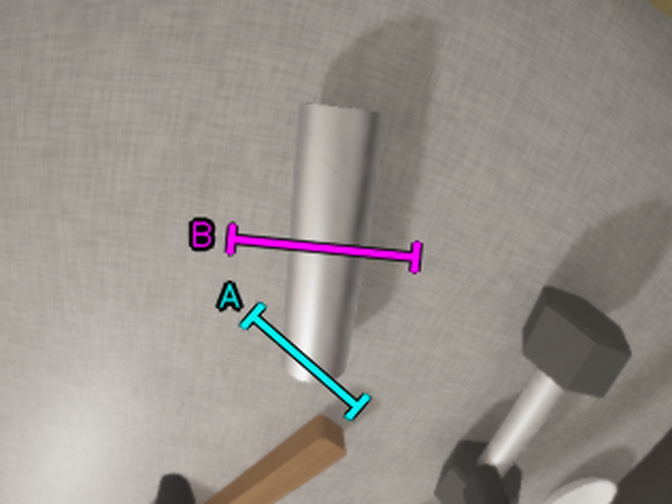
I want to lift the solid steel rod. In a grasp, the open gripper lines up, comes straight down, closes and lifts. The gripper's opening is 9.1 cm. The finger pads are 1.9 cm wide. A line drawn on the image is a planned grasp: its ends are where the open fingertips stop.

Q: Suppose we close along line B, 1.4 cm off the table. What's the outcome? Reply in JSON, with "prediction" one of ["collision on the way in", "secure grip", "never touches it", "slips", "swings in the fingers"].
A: {"prediction": "secure grip"}
